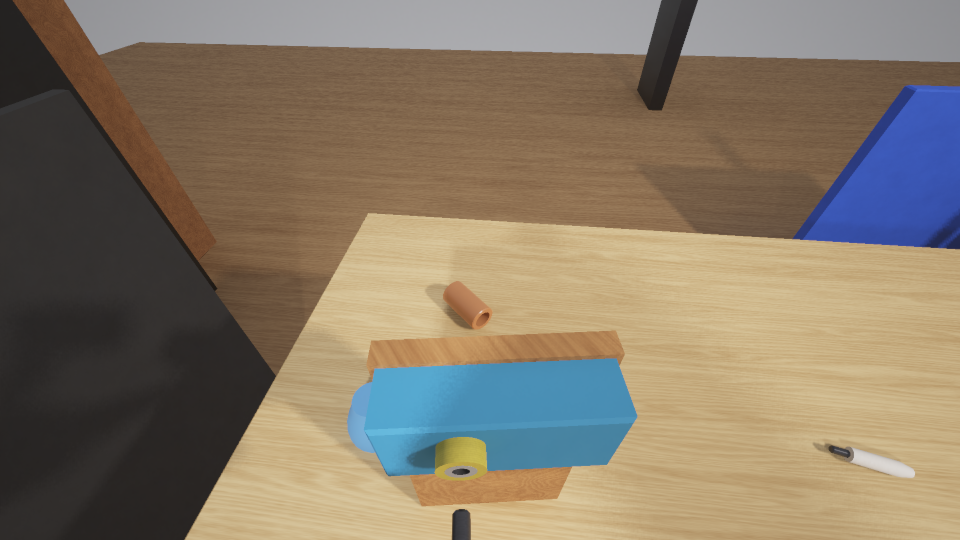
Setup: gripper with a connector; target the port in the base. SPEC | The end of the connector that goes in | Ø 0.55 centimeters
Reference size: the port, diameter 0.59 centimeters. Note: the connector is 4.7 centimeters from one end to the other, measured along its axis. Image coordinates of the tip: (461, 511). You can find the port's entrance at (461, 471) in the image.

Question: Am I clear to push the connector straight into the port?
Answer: Yes. It's lined up and straight, so guide it straight in.

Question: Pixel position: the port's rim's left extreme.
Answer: (451, 472)

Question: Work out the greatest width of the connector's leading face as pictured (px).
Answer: 13 px

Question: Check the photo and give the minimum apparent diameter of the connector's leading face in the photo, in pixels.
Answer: 4 px

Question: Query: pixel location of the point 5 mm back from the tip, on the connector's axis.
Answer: (461, 530)

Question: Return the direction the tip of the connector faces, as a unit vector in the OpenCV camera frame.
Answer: [-0.03, -0.67, 0.75]

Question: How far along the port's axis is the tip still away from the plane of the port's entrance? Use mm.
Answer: 11 mm

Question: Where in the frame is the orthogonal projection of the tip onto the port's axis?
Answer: (461, 511)
